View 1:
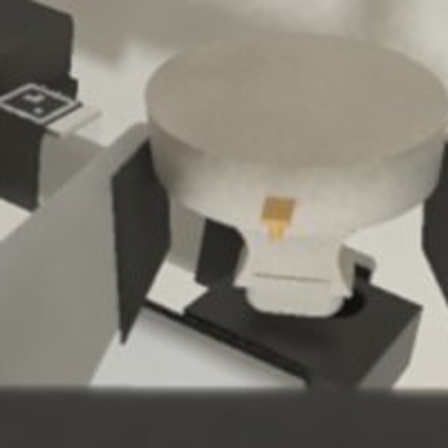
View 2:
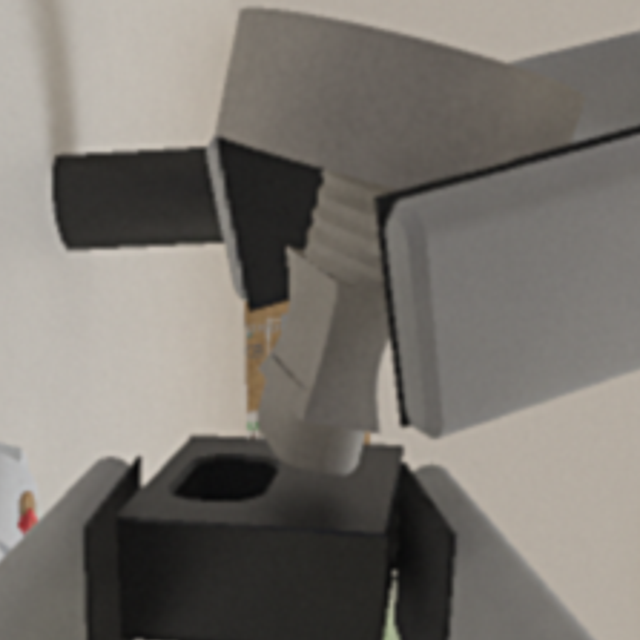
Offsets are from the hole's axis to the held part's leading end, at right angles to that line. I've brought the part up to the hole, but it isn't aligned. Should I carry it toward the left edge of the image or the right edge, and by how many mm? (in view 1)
The right edge, 4.3 mm
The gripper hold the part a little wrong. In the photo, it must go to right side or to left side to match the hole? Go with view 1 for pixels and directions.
Right side
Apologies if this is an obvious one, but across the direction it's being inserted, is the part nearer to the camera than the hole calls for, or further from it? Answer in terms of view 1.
nearer
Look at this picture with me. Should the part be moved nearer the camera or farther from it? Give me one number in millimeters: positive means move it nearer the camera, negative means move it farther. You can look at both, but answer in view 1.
-9.1 mm
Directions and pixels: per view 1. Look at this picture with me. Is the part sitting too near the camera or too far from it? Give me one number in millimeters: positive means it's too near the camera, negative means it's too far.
+9.1 mm
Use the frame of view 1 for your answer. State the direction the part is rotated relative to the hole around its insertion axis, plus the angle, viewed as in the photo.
counterclockwise, 24.9°
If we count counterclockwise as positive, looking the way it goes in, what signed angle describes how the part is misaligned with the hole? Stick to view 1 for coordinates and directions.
24.9°
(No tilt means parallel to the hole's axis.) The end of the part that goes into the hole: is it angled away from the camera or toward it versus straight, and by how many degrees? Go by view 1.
Away from the camera, 12.5°
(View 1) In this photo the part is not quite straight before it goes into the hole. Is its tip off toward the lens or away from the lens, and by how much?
Away from the lens, 12.5°
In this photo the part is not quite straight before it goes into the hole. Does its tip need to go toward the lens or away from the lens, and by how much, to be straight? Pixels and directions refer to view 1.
Toward the lens, 12.5°
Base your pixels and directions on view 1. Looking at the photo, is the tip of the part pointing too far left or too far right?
It's pointing too far right.
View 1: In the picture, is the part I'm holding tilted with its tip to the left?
No
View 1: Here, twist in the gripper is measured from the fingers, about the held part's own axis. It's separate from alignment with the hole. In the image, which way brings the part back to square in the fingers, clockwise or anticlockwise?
anticlockwise
